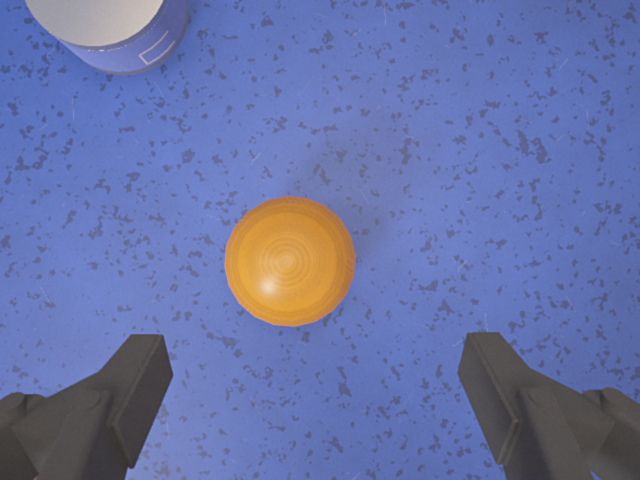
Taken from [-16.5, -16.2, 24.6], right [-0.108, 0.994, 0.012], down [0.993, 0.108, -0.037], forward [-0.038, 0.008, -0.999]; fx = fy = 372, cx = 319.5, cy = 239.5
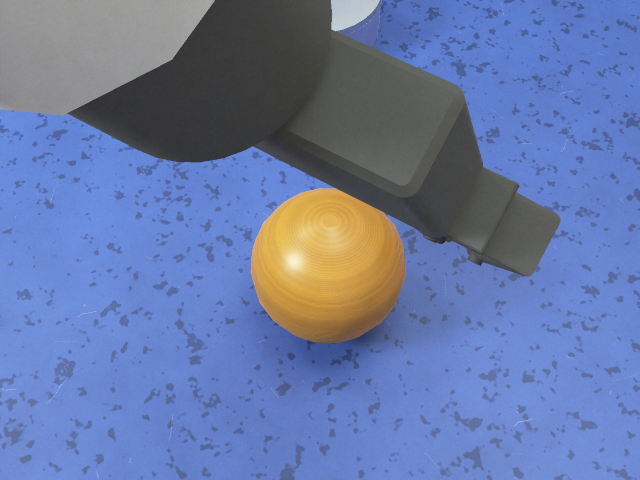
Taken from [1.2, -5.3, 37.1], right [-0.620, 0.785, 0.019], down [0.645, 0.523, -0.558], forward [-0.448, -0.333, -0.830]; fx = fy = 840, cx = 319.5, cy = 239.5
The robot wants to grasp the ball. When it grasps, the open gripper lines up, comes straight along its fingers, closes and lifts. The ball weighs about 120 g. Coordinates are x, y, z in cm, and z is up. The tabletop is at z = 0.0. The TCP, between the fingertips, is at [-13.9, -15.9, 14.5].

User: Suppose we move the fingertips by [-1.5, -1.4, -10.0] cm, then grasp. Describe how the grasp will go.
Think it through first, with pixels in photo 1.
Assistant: Open fingertips: [219, 273] and [365, 272]
Their height above the table: 4.5 cm
Way in: clear.
The fingers overlap it by 2.5 cm from their tips.
Width at the pads: 6.8 cm
Once gripped, the pads press on it about 20° from head-on.
Weight: about 120 g
Center of mass: [290, 260]
The pads can hold that.
Answer: It's held firmly, and lifts cleanly.

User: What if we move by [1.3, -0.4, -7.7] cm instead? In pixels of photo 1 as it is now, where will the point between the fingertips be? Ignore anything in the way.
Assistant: [305, 336]

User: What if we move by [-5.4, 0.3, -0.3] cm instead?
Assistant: [345, 159]
